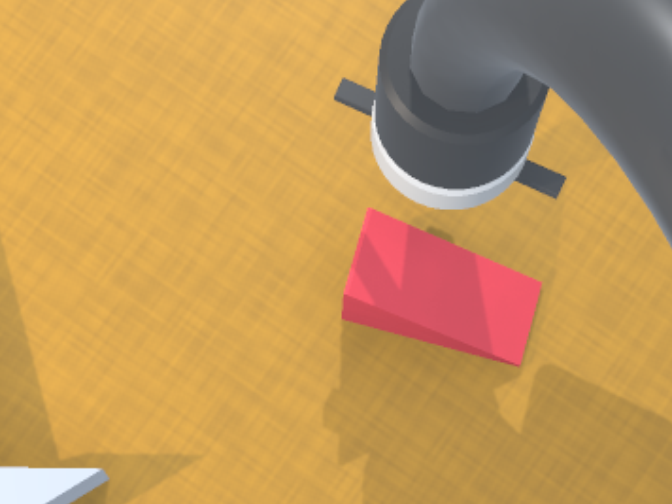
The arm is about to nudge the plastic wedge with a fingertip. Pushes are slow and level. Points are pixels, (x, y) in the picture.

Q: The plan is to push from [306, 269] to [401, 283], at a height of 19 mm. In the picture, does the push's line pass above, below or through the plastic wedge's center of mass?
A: Through it

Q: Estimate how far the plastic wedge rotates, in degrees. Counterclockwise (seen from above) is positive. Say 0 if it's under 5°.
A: 0
